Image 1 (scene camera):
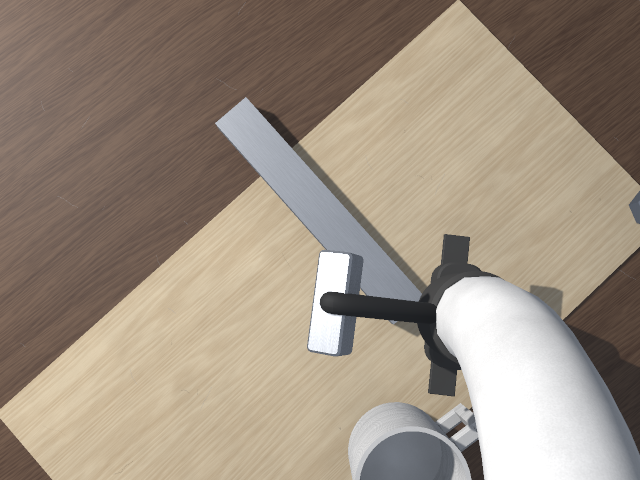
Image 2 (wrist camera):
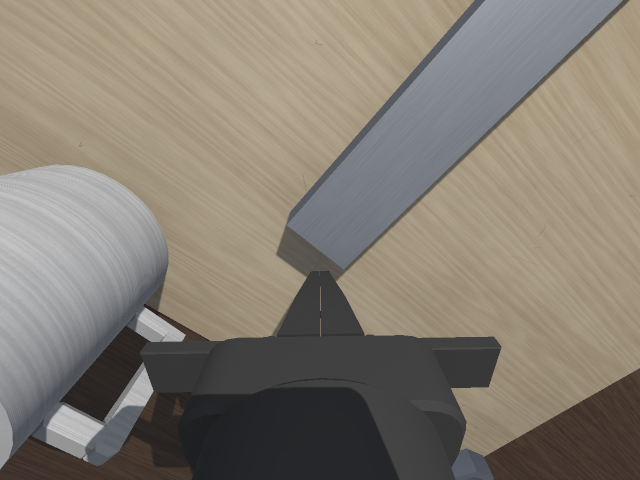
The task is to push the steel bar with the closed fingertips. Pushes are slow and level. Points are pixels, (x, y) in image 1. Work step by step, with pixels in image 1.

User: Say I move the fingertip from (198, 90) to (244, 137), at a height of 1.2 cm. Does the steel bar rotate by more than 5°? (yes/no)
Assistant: Center of mass: (318, 210)
Looking along the push, its line passes 0.1 cm right of the center of mass.
That leaves almost no lever to turn it.
Answer: no
